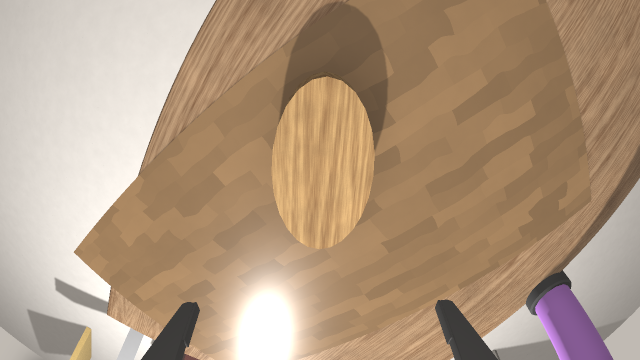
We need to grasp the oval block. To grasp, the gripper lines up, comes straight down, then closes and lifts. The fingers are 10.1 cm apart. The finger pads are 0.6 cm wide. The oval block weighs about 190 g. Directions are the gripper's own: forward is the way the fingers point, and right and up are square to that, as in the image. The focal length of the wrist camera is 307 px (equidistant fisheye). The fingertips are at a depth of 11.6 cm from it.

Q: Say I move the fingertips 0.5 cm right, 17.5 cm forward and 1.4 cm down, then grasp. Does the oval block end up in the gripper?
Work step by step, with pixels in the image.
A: Open fingertips: (265, 161) and (376, 161)
Their height above the table: 0.8 cm
Way in: clear.
The fingers overlap it by 2.0 cm from their tips.
Width at the pads: 8.7 cm
Once gripped, the pads press on it head-on.
Weight: about 190 g
Center of mass: (322, 167), 0.4 cm horizontally from the middle of where it's gripped
The pads can hold that.
Answer: Yes.

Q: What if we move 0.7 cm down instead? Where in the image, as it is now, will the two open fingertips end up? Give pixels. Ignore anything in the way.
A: (202, 315) and (432, 313)

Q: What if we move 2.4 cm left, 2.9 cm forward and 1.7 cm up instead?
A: (162, 232) and (375, 234)
